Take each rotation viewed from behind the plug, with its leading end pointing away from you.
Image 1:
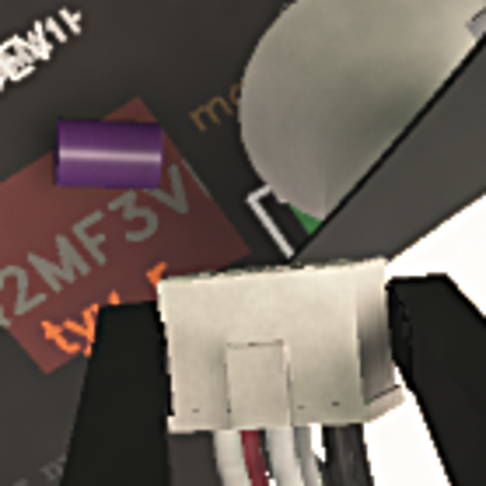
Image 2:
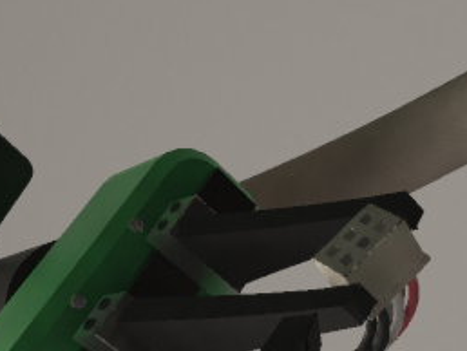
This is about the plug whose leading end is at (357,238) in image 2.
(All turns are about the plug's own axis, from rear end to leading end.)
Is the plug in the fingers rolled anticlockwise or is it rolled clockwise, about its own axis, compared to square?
anticlockwise
